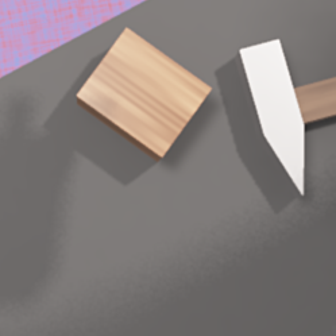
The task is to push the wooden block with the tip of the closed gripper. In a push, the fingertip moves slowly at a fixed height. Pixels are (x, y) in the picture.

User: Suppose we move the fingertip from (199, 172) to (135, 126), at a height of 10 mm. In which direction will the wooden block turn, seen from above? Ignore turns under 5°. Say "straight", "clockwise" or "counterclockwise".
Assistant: clockwise

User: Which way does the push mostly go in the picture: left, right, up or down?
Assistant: left
